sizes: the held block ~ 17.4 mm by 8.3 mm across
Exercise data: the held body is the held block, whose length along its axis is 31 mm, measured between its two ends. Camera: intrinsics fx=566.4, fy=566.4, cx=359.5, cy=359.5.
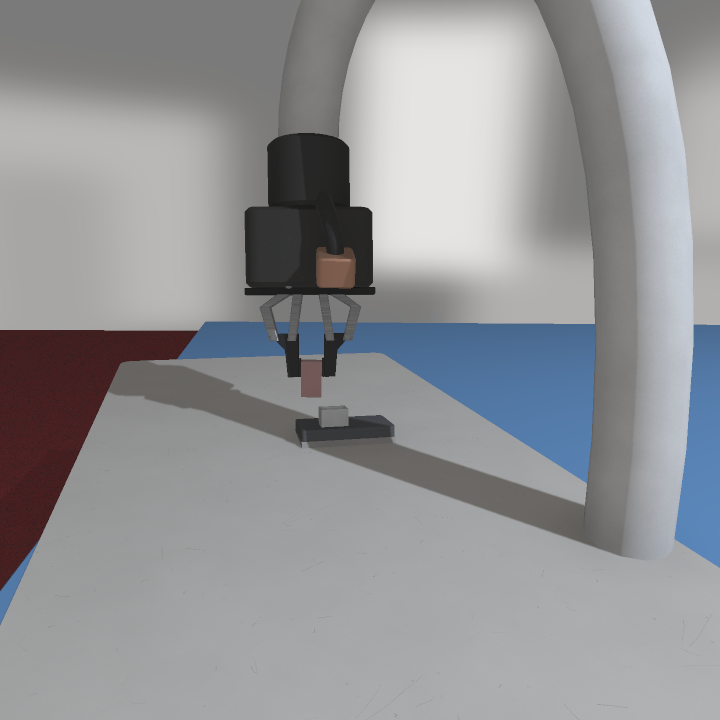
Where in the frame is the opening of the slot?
[333, 407]
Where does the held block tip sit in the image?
[311, 396]
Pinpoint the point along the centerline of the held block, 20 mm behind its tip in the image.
[311, 373]
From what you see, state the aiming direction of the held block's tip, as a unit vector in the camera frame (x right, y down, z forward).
[-0.04, 0.98, 0.21]
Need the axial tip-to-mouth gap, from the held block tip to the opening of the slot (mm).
11.1
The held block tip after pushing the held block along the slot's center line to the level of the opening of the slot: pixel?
[311, 408]
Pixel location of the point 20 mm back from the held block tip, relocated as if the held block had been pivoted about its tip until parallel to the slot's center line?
[311, 373]
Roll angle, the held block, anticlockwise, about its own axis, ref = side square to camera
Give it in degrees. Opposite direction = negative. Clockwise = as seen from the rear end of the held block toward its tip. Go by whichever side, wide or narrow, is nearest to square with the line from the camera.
-1.4
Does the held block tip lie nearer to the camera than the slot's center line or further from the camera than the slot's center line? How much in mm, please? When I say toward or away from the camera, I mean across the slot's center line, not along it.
Unclear from this view: probably between 9.0 mm nearer and 9.0 mm further. A closer look or another angle would help.
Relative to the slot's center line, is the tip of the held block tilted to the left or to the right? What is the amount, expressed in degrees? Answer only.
1.4° left
